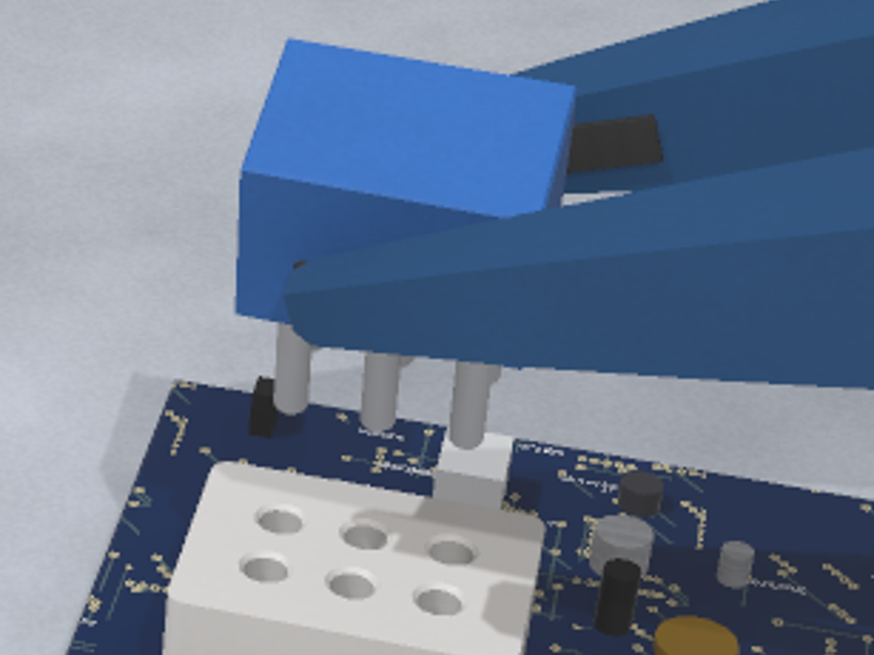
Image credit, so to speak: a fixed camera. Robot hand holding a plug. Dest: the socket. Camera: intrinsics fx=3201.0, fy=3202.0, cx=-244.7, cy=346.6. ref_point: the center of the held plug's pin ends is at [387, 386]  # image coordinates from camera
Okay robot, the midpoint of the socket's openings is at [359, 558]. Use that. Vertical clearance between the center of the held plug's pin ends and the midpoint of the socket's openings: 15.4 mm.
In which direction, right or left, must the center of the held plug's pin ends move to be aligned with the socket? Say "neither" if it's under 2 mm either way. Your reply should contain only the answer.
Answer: neither
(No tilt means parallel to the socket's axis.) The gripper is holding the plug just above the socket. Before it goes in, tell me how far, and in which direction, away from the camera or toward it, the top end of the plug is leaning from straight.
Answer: 15 degrees, toward the camera
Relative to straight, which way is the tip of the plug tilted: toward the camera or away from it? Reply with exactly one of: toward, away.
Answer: away
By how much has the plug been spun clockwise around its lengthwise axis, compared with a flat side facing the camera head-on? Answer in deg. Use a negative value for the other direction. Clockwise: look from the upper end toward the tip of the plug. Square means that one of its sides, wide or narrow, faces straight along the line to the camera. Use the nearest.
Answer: 8
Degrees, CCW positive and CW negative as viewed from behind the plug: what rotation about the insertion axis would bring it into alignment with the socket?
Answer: 2°
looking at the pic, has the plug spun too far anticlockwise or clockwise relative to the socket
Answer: clockwise
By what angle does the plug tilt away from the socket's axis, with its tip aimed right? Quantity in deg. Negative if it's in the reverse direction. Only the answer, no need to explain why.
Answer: 1
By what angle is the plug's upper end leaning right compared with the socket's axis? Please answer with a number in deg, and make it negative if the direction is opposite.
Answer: -1
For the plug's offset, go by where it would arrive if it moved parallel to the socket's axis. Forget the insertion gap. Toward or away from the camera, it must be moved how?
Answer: Toward the camera
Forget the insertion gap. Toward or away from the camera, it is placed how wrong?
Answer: Too far away from the camera
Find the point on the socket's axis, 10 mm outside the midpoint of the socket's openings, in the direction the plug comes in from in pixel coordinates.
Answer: [370, 469]
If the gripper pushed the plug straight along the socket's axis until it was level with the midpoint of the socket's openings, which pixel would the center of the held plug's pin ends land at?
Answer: [369, 524]
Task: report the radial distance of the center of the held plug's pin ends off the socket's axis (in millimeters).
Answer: 5.7
